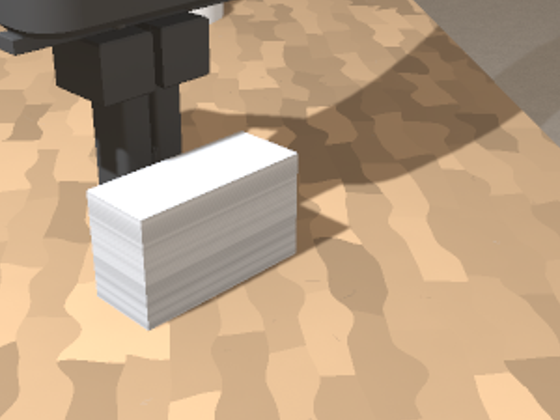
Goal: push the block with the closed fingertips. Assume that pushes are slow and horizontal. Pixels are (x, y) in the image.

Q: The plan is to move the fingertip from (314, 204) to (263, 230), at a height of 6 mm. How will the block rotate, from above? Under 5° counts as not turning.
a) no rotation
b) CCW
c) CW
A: a
